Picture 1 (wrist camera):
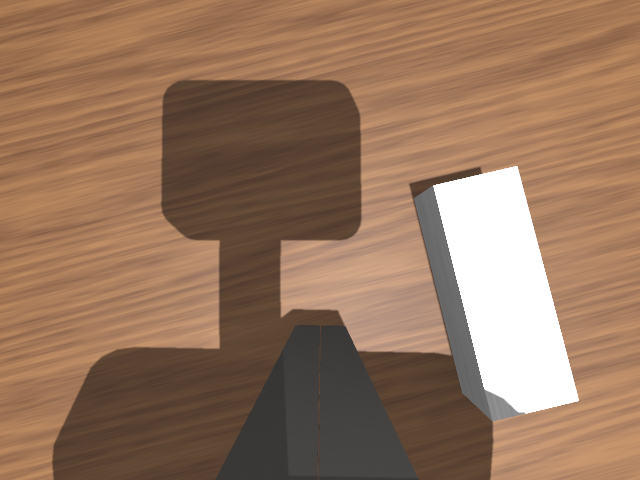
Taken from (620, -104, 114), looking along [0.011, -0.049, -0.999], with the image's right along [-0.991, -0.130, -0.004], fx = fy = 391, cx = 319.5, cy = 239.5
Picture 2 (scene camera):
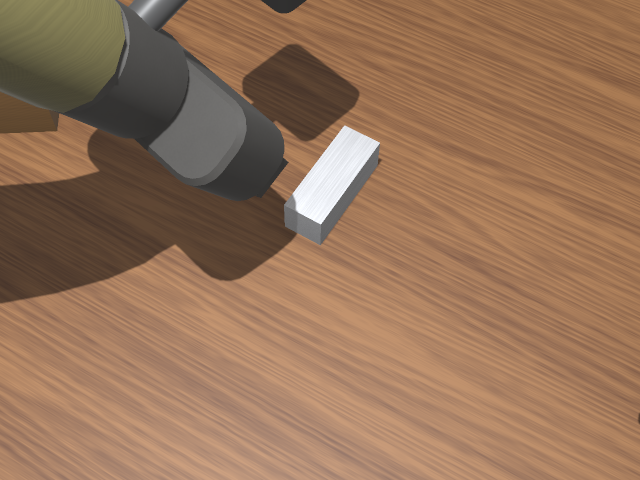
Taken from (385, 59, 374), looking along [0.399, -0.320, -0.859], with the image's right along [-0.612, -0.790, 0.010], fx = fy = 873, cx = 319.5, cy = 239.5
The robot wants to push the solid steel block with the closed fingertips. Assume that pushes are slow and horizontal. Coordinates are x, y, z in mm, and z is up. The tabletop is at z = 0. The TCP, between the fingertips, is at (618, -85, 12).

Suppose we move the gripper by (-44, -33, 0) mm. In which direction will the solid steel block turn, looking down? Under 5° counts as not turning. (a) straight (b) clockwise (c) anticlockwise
b

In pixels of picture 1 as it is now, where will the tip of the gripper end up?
(502, 225)

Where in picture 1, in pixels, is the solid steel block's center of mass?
(487, 288)

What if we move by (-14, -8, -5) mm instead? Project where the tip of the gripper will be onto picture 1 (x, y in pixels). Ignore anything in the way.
(376, 305)

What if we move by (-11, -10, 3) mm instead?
(369, 298)

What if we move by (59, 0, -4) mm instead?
(104, 299)
